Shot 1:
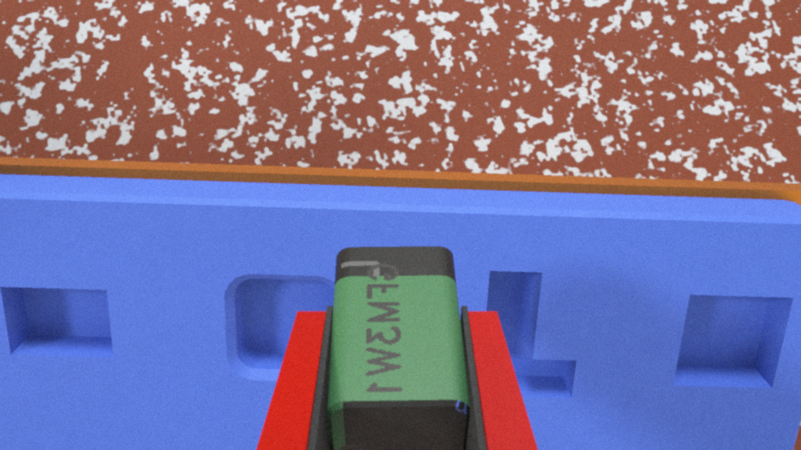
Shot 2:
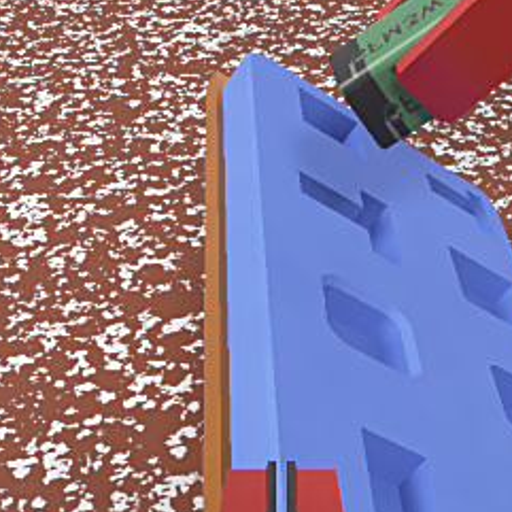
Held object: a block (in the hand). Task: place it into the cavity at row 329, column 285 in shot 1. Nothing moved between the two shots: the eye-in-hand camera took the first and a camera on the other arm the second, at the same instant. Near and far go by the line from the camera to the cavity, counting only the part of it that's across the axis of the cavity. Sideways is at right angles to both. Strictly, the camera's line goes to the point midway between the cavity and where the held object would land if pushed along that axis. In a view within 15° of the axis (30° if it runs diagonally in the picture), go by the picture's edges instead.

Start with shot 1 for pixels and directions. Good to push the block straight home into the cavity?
Not yet. Swing the block's tail end 4 degrees left and 21 degrees toward the camera, pivoting on its tip. Roll it 2 degrees clockwise, as seen from its tail end. Shift the block 20.4 mm left and 31.3 mm away from the camera. Then push it straight in.
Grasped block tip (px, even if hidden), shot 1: [394, 285]
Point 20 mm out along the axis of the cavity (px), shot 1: [272, 373]
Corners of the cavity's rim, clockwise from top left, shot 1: [232, 281], [336, 284], [335, 375], [235, 372]
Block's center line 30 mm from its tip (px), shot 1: [398, 429]
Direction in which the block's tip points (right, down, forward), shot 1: [-0.02, -0.66, 0.75]
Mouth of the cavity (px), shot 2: [371, 324]
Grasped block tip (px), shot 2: [355, 103]
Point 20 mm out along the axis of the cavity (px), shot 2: [423, 265]
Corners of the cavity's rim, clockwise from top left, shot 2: [326, 273], [403, 315], [417, 376], [335, 334]
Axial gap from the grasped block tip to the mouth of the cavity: 35.6 mm
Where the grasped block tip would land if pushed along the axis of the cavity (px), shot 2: [269, 215]
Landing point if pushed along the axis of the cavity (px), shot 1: [394, 220]
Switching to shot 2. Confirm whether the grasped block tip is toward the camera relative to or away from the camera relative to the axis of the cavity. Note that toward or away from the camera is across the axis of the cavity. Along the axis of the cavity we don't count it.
Away
